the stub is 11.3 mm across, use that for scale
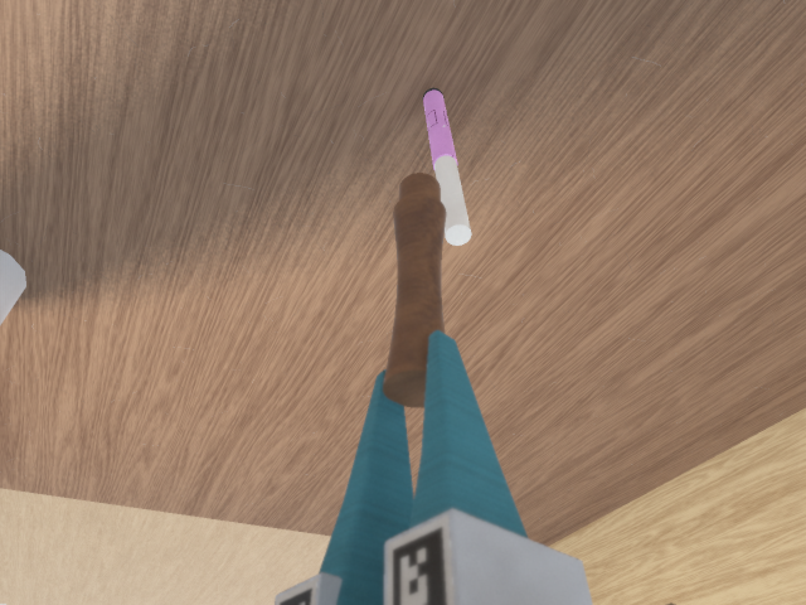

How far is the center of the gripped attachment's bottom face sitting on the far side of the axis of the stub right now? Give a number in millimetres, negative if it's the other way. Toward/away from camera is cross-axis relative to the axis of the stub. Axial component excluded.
-30.2

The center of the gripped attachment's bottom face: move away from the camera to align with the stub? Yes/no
Yes

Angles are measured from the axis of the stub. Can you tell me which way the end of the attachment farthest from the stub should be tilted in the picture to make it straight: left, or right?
Right

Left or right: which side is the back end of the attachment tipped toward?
Left

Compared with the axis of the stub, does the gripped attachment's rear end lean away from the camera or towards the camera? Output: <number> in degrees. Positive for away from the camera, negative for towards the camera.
3

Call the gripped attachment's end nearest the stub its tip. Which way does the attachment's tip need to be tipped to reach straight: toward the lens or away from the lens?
Away from the lens, by 3°.

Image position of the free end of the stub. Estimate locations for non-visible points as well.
(458, 235)

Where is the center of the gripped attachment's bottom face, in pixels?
(419, 189)

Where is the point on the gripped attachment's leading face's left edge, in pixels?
(399, 192)

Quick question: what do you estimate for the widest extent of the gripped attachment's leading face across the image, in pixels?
41 px

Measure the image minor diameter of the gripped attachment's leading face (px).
34 px

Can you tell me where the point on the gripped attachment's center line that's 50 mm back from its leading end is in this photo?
(419, 285)

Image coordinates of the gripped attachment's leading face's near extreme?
(416, 172)

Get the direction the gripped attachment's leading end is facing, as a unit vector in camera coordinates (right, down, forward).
[0.02, -0.76, 0.65]

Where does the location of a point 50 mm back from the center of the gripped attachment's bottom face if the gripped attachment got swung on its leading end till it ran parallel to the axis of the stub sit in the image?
(429, 278)

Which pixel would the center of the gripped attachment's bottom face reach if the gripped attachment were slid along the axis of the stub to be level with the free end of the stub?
(418, 180)
